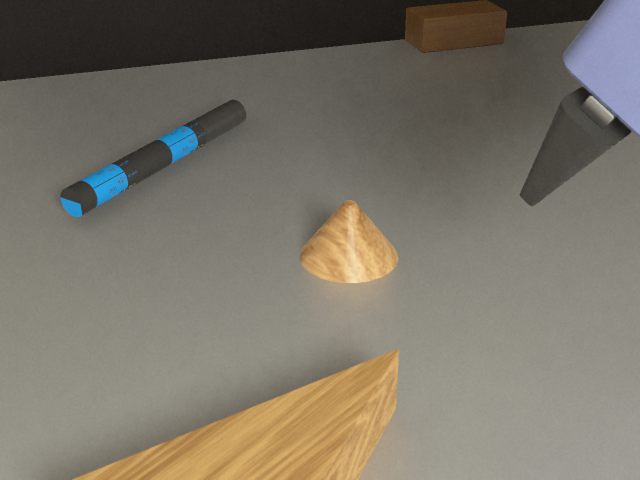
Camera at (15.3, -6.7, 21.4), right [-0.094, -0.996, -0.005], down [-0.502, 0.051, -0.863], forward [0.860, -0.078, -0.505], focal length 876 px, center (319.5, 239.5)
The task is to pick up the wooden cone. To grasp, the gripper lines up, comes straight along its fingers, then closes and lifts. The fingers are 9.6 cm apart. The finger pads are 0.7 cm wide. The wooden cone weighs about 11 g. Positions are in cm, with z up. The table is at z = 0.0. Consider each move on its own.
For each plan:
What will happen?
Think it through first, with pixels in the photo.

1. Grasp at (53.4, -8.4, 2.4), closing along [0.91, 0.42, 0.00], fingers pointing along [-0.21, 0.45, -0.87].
Open fingertips: (240, 146) and (335, 223)
Their height above the table: 2.4 cm
Way in: clear.
Between the pads: nothing. They close 0.2 cm to the side of it.
Answer: The fingers miss it, and close on air.

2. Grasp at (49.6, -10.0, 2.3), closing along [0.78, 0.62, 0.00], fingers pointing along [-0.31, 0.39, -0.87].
Open fingertips: (253, 185) and (403, 260)
Their height above the table: 2.3 cm
Way in: clear.
Between the pads: nothing. They close 0.3 cm to the side of it.
Answer: The fingers miss it, and close on air.
